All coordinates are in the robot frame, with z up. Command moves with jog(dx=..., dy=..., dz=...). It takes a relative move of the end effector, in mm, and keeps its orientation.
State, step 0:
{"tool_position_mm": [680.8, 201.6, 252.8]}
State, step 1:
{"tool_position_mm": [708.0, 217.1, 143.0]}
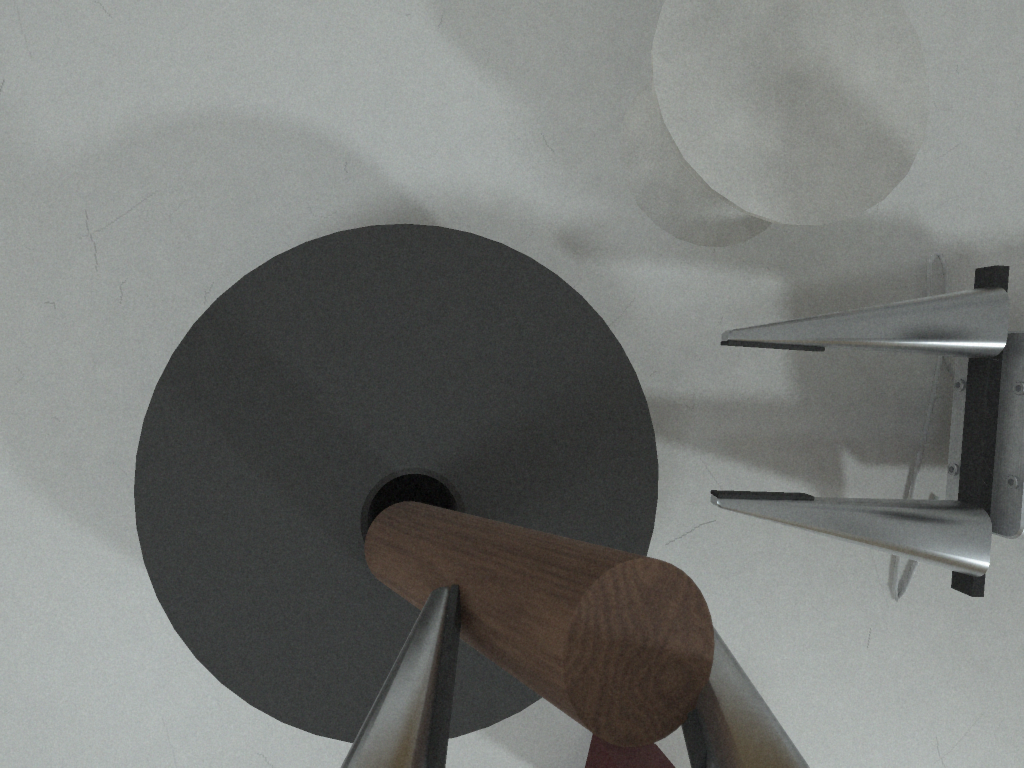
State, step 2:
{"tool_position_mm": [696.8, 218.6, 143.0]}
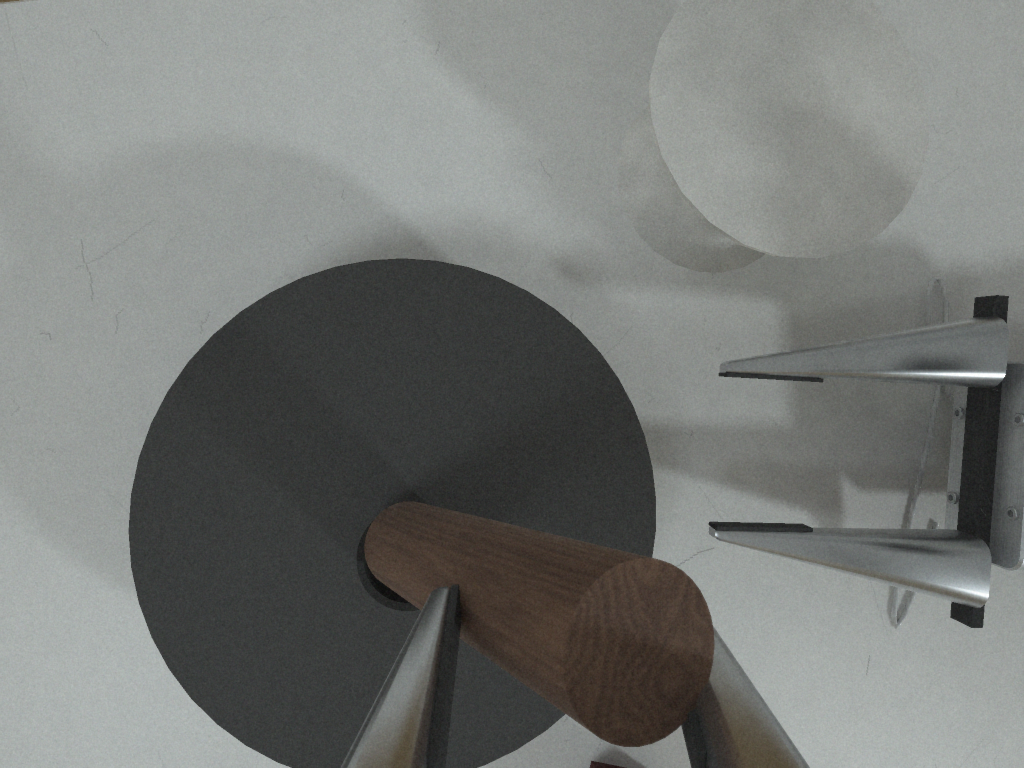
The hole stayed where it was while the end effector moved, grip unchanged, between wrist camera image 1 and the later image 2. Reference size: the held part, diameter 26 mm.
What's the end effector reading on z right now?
143.0
